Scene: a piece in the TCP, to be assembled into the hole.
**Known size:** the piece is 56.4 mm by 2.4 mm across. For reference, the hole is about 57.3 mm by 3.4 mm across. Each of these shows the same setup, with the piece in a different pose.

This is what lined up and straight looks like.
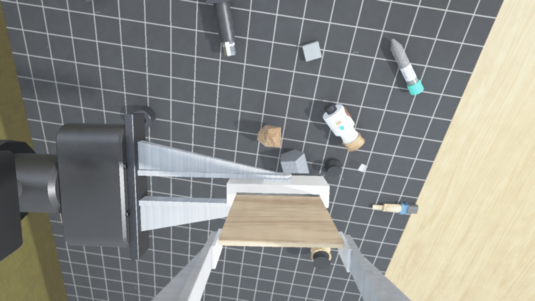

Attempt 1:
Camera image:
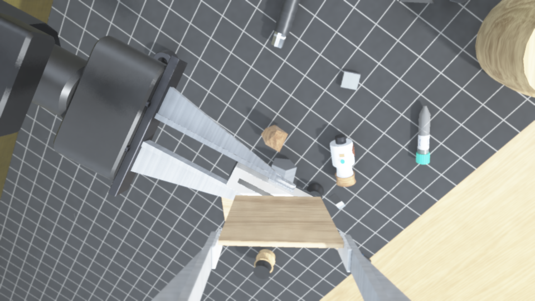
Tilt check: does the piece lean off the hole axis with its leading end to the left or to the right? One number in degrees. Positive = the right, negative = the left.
0
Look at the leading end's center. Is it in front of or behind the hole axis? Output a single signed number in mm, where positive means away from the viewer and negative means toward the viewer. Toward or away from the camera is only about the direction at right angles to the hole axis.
-2.3
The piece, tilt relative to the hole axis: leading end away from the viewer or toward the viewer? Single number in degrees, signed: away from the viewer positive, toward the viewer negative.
0
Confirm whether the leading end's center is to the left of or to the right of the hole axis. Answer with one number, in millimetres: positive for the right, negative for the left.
1.2
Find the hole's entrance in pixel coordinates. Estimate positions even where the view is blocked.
(276, 199)
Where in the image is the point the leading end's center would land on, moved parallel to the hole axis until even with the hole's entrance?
(277, 196)
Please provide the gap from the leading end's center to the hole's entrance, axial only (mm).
2.8

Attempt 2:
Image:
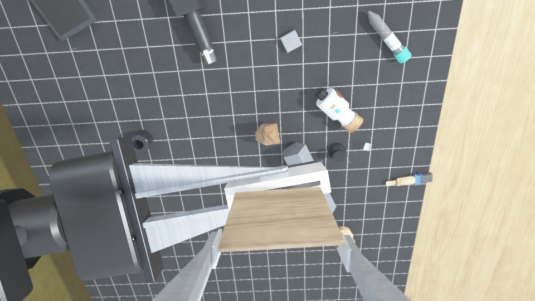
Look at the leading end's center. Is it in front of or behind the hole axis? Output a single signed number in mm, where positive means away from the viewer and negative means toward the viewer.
0.2
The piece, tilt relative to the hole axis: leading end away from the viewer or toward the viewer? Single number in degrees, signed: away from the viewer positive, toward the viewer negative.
-4
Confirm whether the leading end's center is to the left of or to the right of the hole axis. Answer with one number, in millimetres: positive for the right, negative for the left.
0.1
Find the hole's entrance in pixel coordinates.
(277, 190)
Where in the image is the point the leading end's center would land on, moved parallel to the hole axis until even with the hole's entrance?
(277, 191)
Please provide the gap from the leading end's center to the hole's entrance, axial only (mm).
0.3

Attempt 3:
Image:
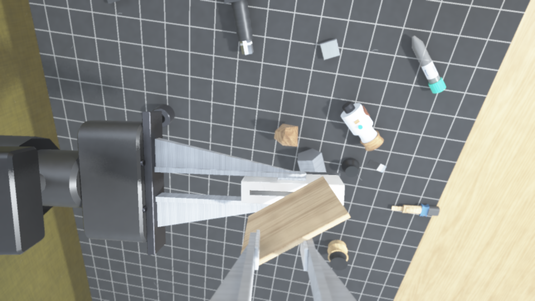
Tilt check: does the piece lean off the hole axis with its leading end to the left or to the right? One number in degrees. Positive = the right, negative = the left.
-3
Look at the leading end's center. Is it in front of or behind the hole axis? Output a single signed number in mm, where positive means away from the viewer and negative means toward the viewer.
1.5
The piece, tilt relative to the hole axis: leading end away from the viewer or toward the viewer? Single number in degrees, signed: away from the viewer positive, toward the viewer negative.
0
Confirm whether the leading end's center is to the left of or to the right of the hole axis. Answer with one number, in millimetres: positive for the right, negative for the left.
-3.9
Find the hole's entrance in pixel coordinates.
(292, 194)
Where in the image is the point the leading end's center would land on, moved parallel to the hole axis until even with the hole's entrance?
(286, 196)
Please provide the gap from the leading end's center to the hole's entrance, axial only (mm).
3.4

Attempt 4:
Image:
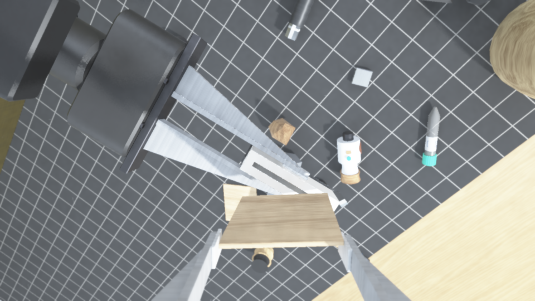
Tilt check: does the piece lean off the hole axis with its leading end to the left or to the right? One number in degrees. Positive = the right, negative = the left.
4
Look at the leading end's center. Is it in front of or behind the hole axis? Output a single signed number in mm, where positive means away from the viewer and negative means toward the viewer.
5.7
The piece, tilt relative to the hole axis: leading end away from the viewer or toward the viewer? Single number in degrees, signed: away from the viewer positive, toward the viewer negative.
0
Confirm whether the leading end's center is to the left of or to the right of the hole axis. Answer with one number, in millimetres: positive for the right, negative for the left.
-4.9
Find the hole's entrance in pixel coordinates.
(290, 185)
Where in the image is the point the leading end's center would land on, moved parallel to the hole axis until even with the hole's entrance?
(284, 195)
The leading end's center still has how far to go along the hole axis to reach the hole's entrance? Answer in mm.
Hard to tell at this size: about 0 to 15 mm. A closer look would settle it.
